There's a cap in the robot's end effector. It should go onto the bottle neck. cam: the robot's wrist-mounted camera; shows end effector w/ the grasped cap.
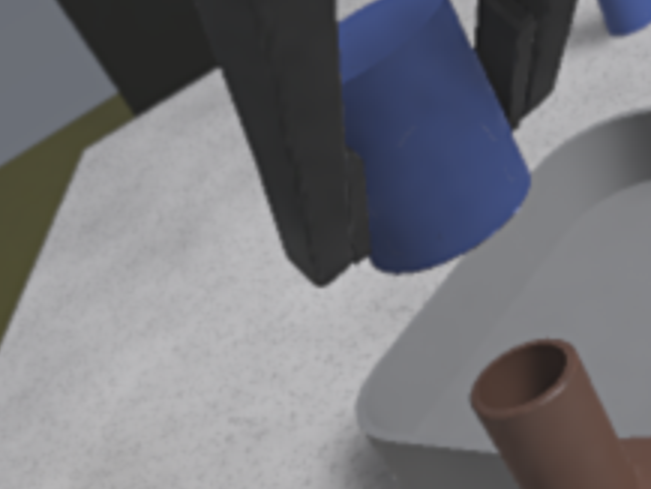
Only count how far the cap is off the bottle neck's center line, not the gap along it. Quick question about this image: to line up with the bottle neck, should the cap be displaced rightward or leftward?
It should be displaced leftward.
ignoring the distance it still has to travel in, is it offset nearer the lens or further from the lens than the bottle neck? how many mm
further from the lens, 2.4 mm
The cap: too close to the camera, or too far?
Too far
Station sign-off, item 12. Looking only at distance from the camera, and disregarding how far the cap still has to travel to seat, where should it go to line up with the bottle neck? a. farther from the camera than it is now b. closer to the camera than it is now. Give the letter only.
b
